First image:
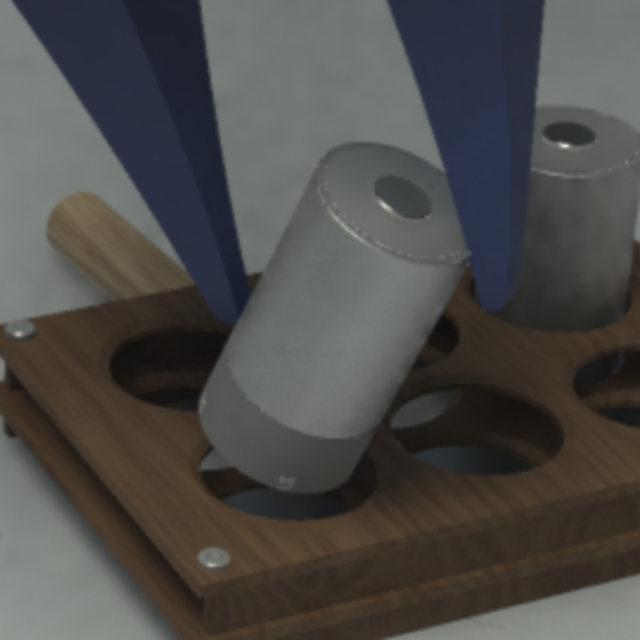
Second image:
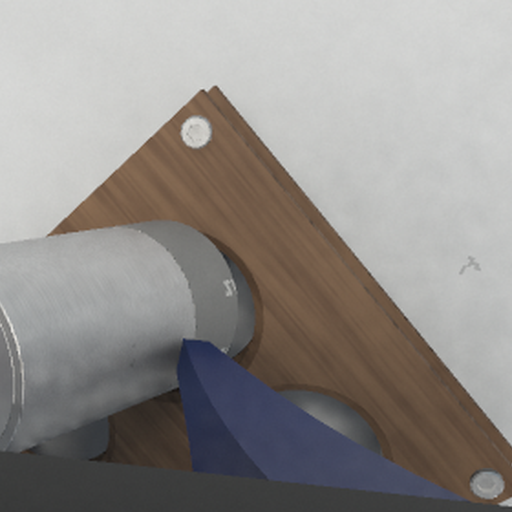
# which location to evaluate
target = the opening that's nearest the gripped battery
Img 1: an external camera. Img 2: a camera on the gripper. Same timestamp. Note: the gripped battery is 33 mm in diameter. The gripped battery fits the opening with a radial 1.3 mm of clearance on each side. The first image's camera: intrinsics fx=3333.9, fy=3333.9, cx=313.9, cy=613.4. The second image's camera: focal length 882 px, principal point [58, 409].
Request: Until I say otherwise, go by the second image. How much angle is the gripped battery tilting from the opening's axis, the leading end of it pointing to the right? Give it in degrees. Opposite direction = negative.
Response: 20.6

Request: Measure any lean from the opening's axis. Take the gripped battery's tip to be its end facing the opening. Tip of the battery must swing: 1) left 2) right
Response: 1

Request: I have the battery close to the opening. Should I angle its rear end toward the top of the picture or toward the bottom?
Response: Bottom

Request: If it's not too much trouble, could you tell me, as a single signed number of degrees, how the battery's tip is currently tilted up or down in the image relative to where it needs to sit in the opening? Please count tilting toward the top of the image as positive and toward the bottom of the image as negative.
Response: -3.8°

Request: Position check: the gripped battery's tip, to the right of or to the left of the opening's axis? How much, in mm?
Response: right, 1.2 mm

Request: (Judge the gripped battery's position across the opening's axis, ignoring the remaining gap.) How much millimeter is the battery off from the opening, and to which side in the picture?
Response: 1.2 mm to the right

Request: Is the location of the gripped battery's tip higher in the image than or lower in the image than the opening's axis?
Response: higher

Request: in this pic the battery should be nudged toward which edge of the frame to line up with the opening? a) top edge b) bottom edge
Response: b

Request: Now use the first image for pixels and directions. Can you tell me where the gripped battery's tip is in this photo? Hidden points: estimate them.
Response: [277, 432]

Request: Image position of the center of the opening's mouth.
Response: [289, 465]

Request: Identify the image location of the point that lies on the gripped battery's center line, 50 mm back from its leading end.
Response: [376, 245]

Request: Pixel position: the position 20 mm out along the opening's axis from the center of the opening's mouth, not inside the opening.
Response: [295, 379]

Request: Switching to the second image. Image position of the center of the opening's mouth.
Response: [170, 317]

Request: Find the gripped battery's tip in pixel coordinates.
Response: [165, 303]

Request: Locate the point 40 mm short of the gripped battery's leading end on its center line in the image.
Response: [33, 340]

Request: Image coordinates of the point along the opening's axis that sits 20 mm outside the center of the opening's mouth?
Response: [147, 346]

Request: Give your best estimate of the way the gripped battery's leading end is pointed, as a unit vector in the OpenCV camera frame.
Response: [0.64, -0.24, 0.73]

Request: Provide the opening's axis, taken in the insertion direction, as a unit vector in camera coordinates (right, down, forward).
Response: [0.33, -0.37, 0.87]

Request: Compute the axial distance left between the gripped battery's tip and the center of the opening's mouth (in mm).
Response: 11.2 mm

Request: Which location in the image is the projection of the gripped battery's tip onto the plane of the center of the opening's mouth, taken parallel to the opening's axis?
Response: [177, 289]

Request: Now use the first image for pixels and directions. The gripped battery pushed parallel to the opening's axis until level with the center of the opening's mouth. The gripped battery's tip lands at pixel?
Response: [274, 481]

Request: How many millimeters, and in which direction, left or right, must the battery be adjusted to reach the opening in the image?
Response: 2.8 mm, right
